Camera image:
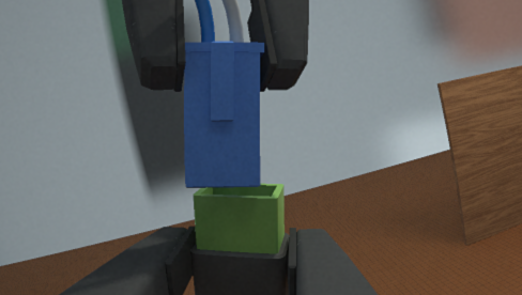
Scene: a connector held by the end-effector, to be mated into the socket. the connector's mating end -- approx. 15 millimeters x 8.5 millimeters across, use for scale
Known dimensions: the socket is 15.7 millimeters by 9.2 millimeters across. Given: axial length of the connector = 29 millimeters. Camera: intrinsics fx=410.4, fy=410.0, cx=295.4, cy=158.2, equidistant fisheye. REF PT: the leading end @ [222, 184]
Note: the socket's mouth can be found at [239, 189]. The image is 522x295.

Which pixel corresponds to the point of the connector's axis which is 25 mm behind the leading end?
[222, 64]
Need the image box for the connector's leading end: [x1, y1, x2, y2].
[185, 181, 260, 188]
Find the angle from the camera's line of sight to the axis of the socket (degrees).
74.9°
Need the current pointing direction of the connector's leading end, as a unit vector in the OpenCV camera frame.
[0.00, 1.00, 0.08]
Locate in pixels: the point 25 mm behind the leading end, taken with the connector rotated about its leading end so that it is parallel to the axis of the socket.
[219, 63]
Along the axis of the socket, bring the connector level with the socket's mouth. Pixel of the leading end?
[223, 197]
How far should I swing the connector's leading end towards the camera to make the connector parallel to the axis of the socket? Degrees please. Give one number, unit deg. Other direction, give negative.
-6.4
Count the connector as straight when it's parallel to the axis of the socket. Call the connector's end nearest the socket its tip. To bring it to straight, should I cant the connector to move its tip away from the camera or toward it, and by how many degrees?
Tip away from the camera, 6.4°
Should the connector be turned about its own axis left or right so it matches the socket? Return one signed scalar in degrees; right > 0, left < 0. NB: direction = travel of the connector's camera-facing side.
-15.8
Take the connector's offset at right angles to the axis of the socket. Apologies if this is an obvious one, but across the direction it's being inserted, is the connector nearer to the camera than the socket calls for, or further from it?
nearer
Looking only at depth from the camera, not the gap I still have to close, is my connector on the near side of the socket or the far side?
It's on the near side.
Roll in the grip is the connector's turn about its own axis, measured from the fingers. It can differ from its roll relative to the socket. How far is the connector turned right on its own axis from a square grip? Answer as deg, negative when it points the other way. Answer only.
-10.7
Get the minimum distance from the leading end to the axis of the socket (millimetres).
7.0 mm
